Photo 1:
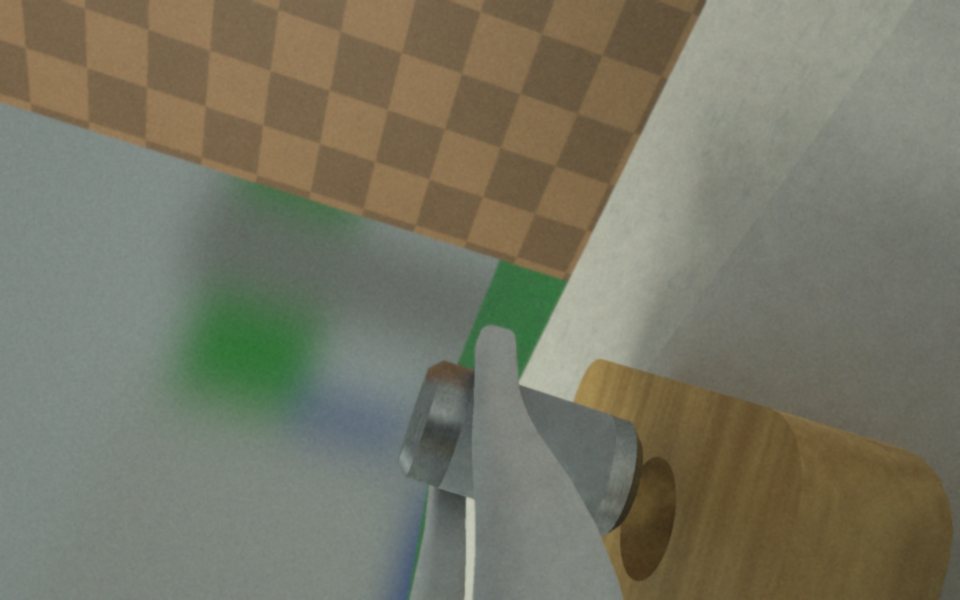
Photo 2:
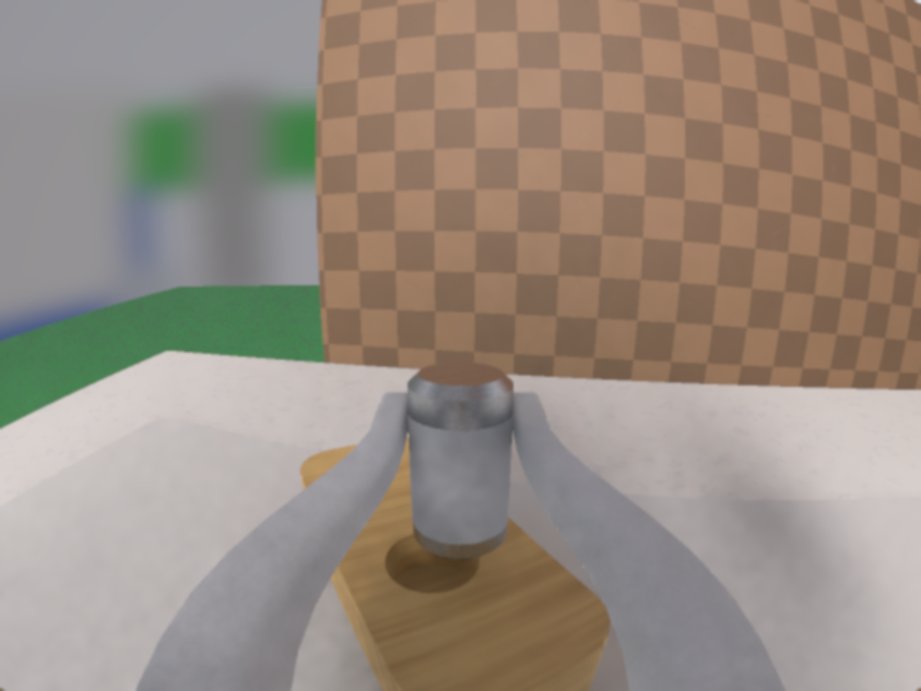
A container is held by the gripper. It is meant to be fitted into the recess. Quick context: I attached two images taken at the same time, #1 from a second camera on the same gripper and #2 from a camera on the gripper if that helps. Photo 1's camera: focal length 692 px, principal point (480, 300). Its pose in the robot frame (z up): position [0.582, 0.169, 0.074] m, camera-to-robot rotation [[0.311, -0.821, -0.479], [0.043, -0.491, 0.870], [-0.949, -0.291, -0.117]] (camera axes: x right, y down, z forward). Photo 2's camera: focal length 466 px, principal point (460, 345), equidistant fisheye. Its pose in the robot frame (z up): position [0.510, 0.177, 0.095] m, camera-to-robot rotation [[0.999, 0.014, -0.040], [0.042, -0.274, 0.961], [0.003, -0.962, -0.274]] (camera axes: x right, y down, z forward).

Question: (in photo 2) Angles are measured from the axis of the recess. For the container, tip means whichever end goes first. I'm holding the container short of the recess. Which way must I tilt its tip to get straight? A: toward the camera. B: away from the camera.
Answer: B
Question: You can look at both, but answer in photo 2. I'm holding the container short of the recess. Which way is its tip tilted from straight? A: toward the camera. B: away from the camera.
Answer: A
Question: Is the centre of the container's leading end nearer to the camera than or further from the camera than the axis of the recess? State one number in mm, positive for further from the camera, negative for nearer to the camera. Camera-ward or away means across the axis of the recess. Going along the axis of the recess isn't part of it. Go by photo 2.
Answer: -0.5
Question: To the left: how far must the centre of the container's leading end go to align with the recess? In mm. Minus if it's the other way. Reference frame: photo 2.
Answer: 6.3
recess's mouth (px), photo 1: (646, 517)
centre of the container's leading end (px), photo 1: (622, 481)
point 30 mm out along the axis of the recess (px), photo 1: (484, 472)
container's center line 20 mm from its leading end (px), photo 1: (511, 445)
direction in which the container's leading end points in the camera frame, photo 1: [0.95, 0.32, 0.07]
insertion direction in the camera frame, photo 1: [0.95, 0.29, 0.12]
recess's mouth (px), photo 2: (432, 560)
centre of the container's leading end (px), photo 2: (460, 537)
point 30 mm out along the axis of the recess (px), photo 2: (428, 446)
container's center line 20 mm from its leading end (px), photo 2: (460, 456)
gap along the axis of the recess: 7.3 mm
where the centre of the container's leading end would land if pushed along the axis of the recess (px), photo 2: (460, 561)
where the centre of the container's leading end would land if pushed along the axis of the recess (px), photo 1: (662, 492)
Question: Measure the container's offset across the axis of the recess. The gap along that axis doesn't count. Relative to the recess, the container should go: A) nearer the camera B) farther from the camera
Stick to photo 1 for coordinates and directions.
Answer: B
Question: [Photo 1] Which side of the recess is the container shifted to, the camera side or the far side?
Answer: The camera side, 4.2 mm.
